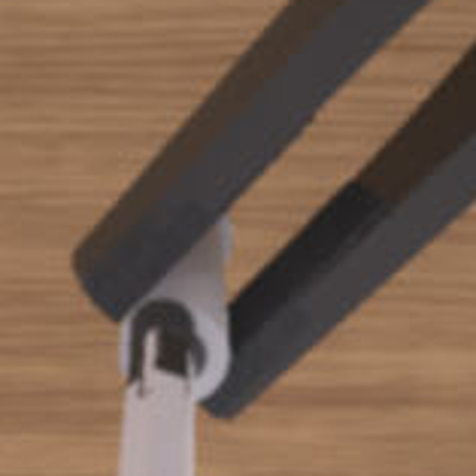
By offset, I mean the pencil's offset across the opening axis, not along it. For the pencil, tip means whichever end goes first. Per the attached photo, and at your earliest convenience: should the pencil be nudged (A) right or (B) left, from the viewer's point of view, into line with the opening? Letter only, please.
A
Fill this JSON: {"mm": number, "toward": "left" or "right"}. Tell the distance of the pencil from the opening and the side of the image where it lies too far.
{"mm": 2, "toward": "left"}
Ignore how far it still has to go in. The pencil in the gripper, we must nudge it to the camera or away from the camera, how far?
Away from the camera, 6 mm.
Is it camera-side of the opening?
Yes.
